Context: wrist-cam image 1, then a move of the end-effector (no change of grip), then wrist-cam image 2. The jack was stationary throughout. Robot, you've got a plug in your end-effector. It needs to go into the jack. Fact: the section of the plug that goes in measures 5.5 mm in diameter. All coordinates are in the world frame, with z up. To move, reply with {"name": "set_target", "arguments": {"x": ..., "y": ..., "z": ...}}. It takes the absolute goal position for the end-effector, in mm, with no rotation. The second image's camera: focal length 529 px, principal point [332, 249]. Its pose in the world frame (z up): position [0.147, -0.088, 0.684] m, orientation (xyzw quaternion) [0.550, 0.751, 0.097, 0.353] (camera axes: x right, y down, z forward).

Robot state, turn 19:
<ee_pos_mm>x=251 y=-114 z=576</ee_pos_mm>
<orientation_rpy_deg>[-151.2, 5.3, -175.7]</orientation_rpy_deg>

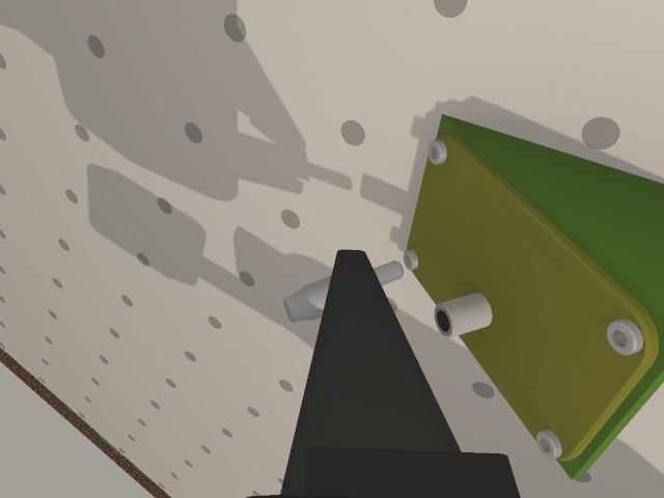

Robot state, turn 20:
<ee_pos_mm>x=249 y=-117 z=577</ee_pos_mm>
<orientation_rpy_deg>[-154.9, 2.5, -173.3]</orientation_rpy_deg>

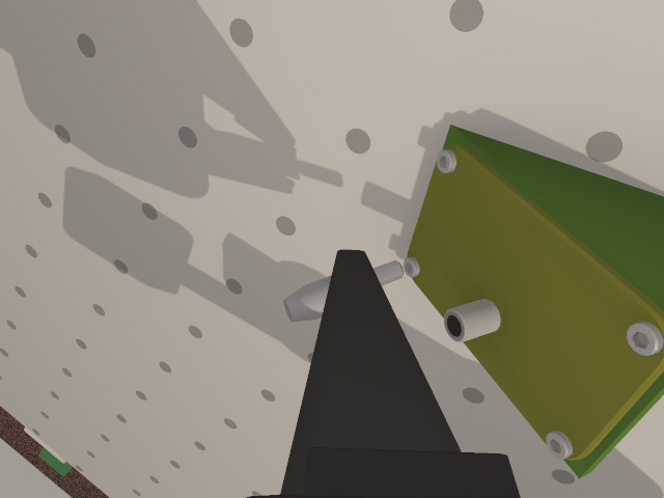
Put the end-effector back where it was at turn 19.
{"name": "set_target", "arguments": {"x": 251, "y": -114, "z": 576}}
